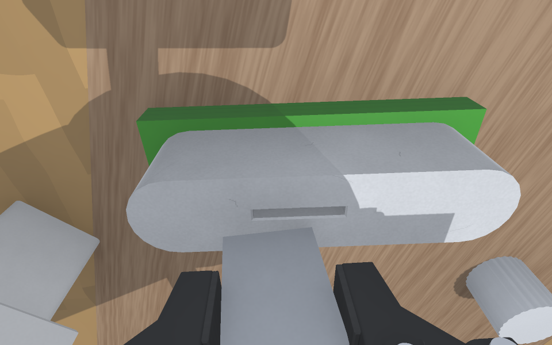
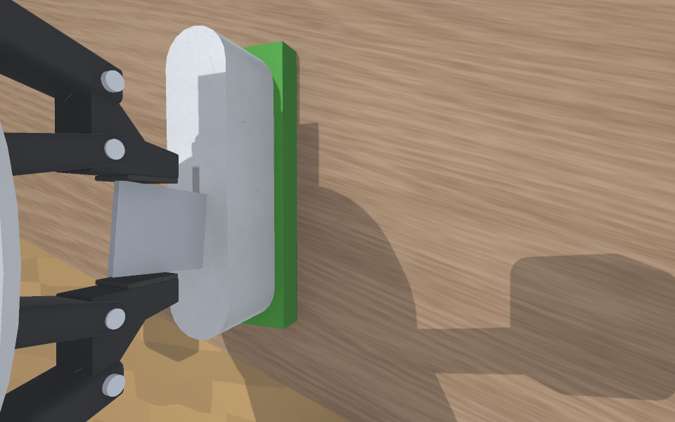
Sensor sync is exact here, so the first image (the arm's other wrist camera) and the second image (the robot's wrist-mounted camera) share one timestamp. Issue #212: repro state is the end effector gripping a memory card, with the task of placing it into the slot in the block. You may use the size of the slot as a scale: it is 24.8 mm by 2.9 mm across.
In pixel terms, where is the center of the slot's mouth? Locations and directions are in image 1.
[299, 213]

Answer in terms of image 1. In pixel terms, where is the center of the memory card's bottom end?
[268, 234]

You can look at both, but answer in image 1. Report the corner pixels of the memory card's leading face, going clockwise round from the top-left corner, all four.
[222, 236], [311, 226], [311, 232], [223, 242]

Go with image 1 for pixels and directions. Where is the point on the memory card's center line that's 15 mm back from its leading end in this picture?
[274, 280]

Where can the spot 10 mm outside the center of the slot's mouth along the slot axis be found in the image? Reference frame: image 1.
[302, 240]

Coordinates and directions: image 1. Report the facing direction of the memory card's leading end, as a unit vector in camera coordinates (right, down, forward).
[-0.13, -0.53, 0.84]

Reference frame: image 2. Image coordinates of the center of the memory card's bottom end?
[202, 230]

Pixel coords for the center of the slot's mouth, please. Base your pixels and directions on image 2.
[195, 204]

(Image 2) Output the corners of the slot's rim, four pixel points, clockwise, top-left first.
[191, 167], [198, 167], [199, 241], [192, 241]

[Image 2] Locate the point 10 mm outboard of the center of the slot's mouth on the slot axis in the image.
[172, 204]

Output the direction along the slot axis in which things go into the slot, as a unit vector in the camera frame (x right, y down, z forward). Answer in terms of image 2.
[0.36, -0.03, 0.93]

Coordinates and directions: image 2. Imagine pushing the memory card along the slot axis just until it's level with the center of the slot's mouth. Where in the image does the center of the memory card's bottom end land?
[207, 230]

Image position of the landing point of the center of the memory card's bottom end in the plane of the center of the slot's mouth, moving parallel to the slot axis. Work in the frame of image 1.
[268, 228]

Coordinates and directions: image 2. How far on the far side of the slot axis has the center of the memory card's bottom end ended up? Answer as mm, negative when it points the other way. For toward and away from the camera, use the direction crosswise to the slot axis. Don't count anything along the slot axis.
-4.3

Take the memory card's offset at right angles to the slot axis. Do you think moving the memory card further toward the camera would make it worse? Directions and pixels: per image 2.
Yes

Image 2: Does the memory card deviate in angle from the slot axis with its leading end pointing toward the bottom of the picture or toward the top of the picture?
Down

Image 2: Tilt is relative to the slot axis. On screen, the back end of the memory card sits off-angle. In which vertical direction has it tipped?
Up

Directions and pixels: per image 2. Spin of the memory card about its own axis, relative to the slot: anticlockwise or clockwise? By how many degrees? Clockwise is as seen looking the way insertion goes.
0°
